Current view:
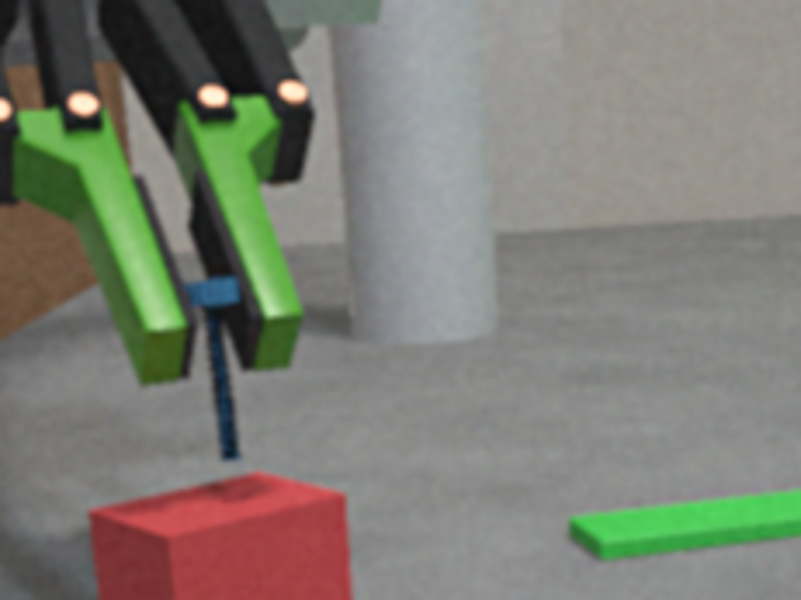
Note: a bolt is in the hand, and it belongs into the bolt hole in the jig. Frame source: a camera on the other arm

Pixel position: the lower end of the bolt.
x=231, y=460
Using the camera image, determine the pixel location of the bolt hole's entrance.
x=234, y=497
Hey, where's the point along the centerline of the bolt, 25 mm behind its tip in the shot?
x=212, y=311
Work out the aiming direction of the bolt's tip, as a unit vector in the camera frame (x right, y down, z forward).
[0.11, 0.97, 0.23]
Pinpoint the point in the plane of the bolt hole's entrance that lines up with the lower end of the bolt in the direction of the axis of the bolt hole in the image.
x=234, y=498
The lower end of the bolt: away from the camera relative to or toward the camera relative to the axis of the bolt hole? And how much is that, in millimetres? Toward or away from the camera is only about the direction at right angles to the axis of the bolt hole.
Unclear from this view: somewhere between 4.0 mm toward and 7.0 mm away. A closer look or another angle would help.
